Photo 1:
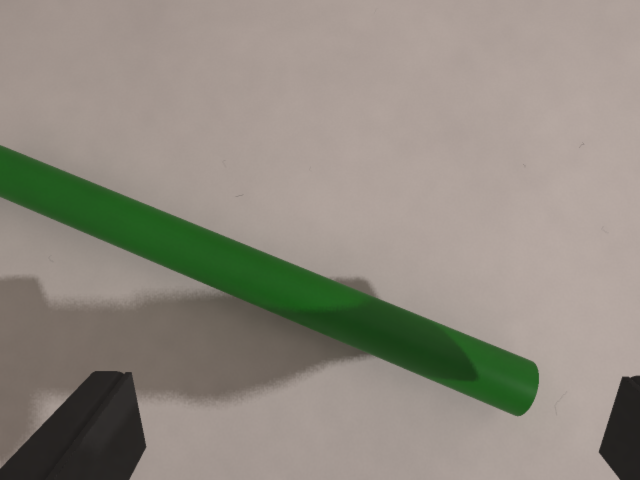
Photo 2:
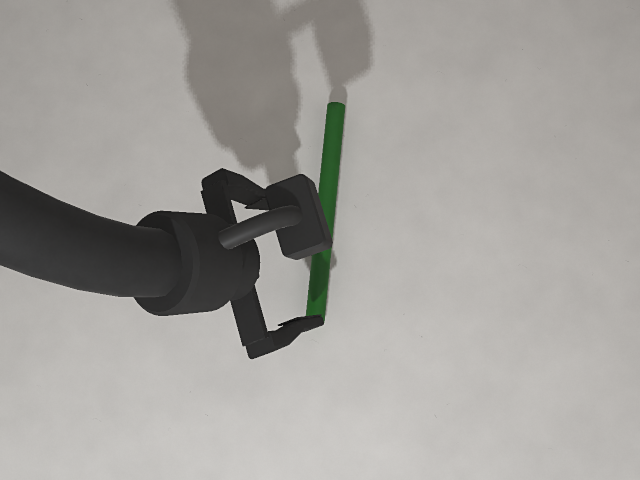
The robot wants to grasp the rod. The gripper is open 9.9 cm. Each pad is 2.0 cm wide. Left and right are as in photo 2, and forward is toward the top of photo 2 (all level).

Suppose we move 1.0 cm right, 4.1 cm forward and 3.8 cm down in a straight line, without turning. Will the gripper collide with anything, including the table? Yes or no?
Yes
